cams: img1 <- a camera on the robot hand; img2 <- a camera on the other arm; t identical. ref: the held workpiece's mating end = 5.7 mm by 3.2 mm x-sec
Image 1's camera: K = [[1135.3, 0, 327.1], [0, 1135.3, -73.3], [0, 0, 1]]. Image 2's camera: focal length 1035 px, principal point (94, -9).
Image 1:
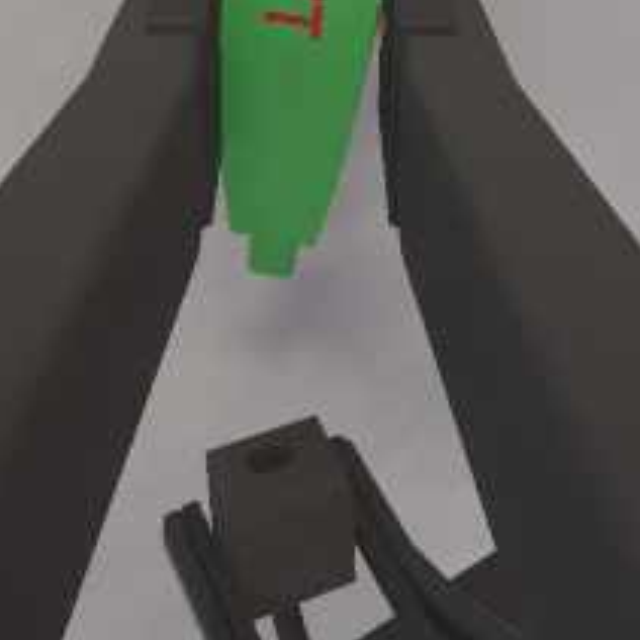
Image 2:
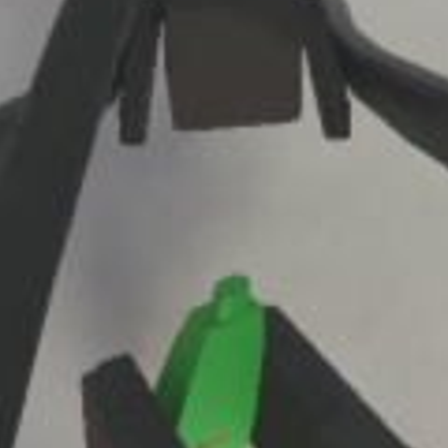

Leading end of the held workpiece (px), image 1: (270, 268)
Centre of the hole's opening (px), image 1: (269, 457)
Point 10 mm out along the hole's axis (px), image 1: (266, 397)
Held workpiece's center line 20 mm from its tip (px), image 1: (289, 110)
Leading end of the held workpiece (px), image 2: (232, 284)
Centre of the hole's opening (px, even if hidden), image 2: (235, 102)
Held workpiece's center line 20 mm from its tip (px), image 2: (210, 376)
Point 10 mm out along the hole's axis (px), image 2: (237, 164)
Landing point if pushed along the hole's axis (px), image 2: (228, 109)
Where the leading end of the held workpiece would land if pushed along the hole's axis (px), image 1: (281, 462)
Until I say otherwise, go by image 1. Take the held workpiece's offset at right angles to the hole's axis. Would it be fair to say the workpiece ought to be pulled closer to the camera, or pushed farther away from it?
pushed
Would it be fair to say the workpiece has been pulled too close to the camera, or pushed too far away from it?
pulled
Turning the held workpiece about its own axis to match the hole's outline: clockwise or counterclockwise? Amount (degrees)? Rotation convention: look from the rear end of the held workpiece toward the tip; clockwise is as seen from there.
29.5° counterclockwise
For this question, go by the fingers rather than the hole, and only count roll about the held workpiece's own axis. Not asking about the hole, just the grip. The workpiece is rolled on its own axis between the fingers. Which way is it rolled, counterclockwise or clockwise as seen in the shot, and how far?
Clockwise, 7.9°
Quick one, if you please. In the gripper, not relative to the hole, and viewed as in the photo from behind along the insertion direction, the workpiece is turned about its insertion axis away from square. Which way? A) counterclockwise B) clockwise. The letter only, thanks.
B
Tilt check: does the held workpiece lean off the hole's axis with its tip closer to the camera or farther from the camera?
Closer
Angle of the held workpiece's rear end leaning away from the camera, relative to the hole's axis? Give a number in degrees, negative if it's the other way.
6.3
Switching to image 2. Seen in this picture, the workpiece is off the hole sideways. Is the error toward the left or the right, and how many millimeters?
Toward the left, 1 mm
